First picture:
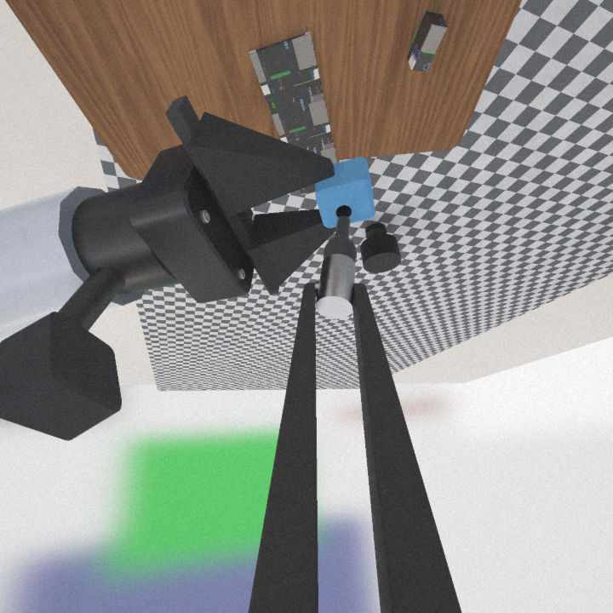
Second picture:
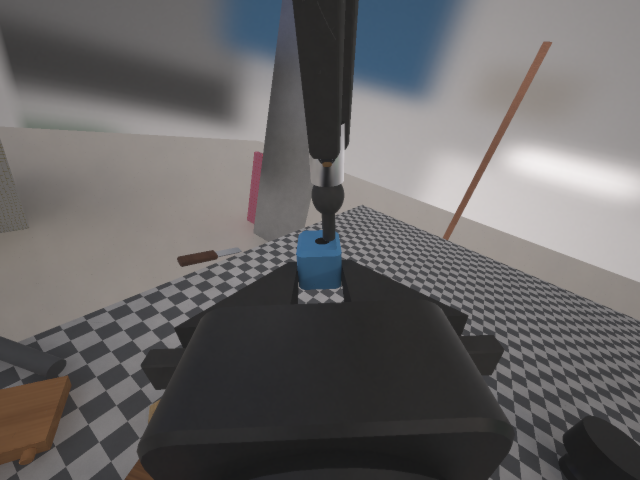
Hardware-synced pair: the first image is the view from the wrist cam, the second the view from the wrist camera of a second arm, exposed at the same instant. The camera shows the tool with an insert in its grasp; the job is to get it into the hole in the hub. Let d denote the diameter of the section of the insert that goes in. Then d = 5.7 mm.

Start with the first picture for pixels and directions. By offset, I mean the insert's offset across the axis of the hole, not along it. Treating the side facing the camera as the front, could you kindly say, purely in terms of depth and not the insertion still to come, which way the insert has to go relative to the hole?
Toward the front
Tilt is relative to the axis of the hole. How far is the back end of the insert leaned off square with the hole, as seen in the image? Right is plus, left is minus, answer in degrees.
-7°
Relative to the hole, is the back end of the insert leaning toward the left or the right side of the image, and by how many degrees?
Toward the left side, 7 degrees
